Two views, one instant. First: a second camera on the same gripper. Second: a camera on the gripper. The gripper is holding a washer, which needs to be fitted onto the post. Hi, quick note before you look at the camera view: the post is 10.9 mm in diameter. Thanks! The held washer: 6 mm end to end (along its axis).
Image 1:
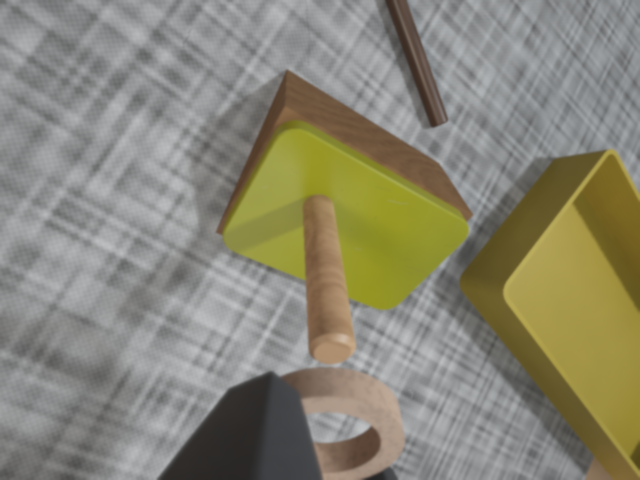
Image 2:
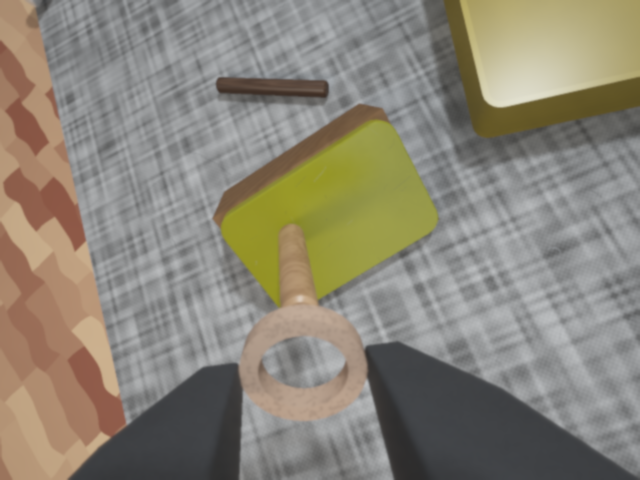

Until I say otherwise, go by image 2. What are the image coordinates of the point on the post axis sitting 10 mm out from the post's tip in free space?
[303, 337]

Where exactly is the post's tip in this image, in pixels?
[300, 315]

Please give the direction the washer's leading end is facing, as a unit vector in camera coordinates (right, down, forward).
[-0.02, -0.38, 0.92]

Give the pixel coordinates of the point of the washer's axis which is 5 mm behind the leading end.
[303, 369]

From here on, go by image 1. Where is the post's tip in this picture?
[332, 353]

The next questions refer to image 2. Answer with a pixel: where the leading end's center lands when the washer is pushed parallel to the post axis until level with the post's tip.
[300, 324]

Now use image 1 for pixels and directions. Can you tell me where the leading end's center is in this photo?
[324, 414]

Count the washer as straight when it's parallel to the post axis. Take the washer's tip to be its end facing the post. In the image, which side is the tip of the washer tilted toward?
Right

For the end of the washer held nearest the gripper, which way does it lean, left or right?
left

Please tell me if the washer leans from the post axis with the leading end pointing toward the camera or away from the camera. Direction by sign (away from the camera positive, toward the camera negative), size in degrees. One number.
5

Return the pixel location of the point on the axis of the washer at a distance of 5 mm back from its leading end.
[325, 438]

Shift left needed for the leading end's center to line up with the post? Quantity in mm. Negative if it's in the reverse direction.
-2.7

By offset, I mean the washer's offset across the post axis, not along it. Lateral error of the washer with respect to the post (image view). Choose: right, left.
Left

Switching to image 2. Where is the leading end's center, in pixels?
[303, 355]

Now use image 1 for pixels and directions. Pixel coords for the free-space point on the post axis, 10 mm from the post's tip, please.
[336, 394]

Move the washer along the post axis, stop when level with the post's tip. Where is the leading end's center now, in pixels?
[320, 356]
